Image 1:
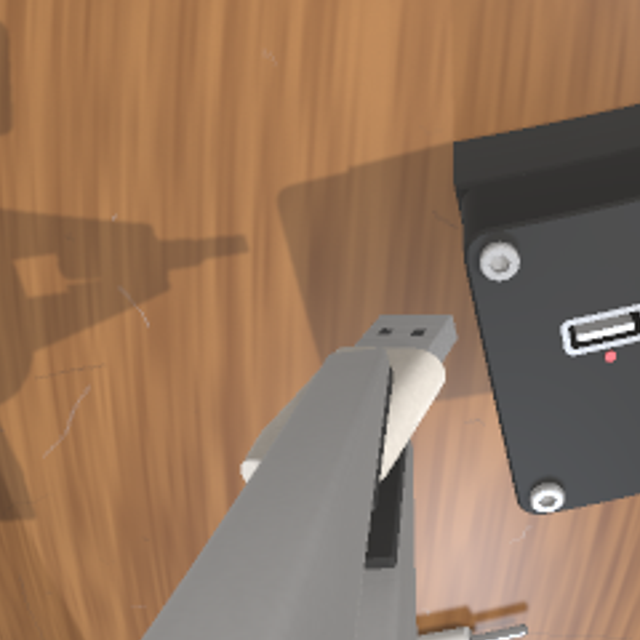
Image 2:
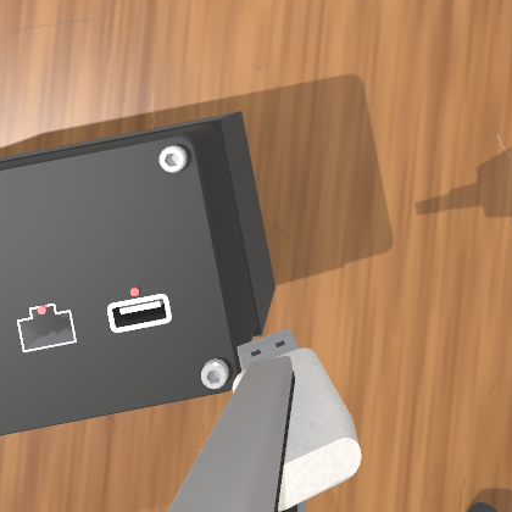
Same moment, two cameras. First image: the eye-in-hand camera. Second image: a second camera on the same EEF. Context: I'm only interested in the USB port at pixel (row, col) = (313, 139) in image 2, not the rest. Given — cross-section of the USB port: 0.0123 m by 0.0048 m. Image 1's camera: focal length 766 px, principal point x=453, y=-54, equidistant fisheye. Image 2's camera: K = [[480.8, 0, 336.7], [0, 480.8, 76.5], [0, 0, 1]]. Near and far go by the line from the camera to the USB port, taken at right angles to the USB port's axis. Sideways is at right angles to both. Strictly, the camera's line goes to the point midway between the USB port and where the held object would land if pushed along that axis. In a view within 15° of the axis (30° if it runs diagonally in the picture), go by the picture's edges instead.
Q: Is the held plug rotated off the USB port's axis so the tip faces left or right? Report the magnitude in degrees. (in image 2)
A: Left, 15 deg
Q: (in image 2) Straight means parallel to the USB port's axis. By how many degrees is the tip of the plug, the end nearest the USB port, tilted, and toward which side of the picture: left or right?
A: 15° to the left
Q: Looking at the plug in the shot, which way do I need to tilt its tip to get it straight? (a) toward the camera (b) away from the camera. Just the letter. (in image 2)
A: a
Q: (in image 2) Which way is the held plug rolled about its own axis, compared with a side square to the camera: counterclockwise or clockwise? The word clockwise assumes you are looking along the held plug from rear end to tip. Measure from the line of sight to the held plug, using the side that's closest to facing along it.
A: Clockwise
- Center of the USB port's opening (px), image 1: x=606, y=330
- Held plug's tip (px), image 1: x=418, y=326
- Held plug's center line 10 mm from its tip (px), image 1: x=394, y=359
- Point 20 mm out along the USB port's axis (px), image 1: x=632, y=394
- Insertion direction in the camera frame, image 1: [0.00, 0.00, 1.00]
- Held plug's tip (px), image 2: x=265, y=346
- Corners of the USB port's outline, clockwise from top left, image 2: x=111, y=308, x=163, y=298, x=167, y=318, x=115, y=328
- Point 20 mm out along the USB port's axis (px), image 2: x=97, y=364
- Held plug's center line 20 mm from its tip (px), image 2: x=284, y=397
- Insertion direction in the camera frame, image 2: [0.00, 0.00, 1.00]
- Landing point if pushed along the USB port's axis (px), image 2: x=268, y=333
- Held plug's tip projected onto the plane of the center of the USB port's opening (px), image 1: x=420, y=310
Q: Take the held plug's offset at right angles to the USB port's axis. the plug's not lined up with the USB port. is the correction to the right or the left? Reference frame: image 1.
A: to the right
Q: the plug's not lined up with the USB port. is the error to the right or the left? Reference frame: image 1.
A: to the left
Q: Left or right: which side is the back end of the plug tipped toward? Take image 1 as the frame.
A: Left
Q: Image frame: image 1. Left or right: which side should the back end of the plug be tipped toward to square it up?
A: Right
